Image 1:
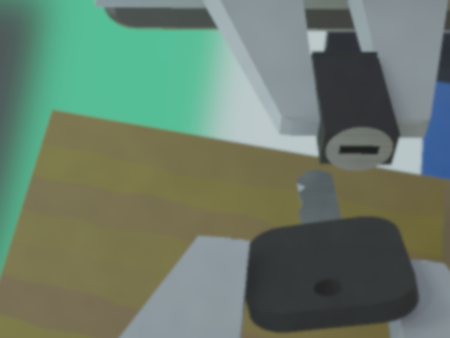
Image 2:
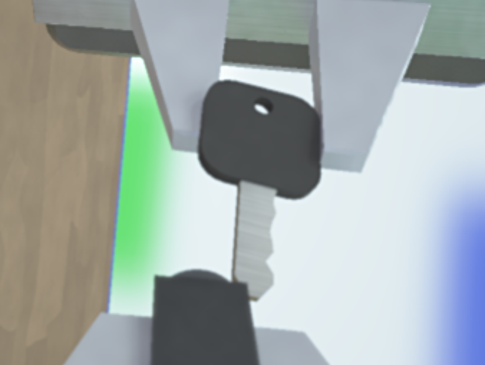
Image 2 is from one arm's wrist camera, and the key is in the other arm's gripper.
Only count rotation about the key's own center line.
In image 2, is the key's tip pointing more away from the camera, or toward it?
Toward
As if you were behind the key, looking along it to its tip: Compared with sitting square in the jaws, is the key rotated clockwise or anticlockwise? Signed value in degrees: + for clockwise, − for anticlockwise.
-15
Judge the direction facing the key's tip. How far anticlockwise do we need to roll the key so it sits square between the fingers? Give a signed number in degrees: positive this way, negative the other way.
15
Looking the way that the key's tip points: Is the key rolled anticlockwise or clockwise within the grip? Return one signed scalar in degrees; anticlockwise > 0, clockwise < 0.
15
